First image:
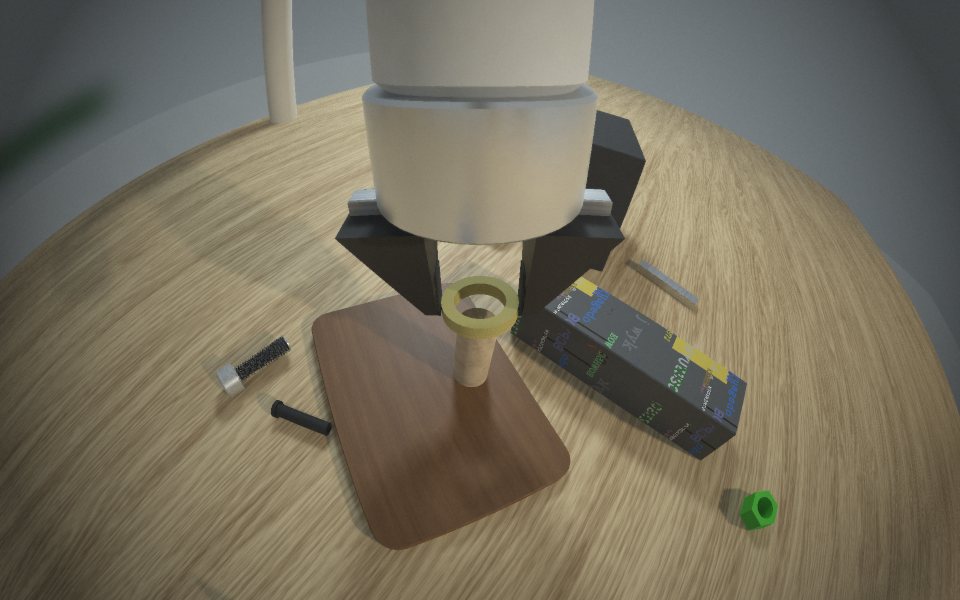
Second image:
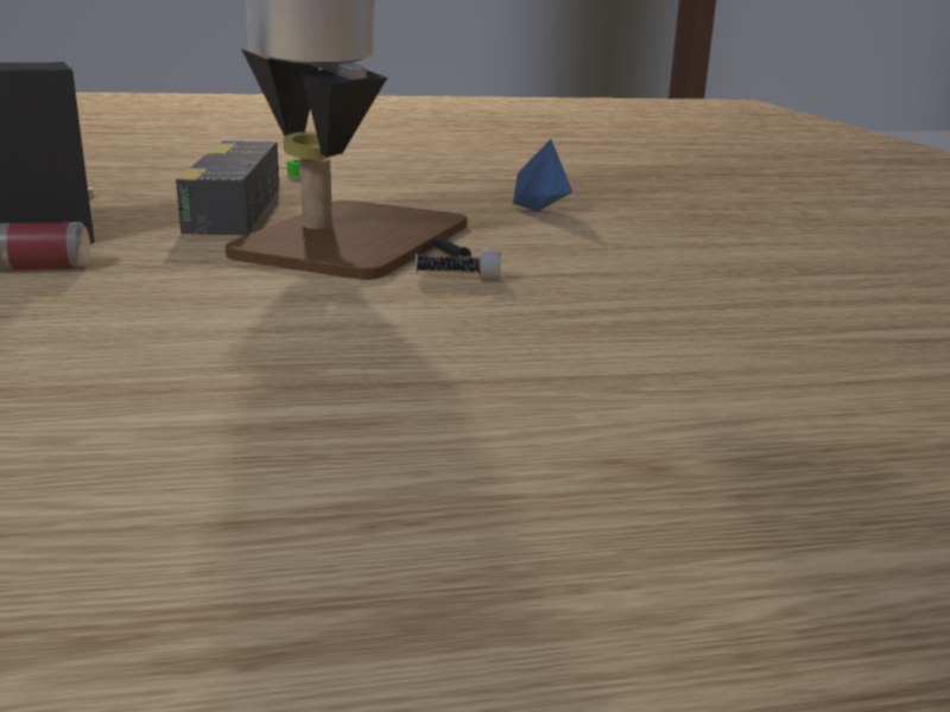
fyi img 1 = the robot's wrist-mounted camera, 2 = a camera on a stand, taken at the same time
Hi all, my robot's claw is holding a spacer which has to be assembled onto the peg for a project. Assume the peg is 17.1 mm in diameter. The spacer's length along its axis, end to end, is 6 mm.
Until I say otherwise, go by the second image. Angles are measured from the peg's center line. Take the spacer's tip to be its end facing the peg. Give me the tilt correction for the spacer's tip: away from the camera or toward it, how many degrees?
Toward the camera, 7°
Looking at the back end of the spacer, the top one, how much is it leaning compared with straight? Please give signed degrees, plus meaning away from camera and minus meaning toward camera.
-7°
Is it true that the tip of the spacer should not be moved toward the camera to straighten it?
No
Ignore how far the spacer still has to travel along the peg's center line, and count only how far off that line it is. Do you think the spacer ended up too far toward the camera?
Yes
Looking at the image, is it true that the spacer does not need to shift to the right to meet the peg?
No
